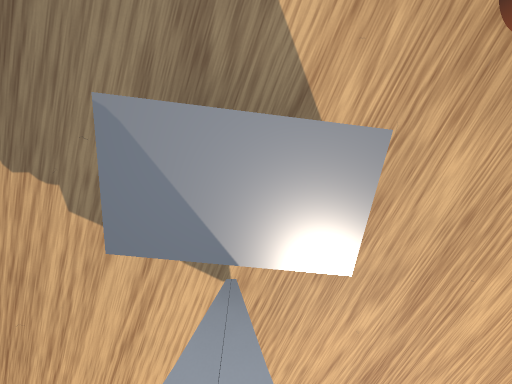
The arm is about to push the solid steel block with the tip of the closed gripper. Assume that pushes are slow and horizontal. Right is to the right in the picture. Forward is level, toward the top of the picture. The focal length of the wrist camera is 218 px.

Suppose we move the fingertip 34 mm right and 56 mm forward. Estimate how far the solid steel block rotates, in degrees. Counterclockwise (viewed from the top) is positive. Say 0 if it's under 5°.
31

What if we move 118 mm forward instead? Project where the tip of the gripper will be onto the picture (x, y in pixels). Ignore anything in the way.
(222, 19)

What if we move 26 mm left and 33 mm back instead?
(186, 336)
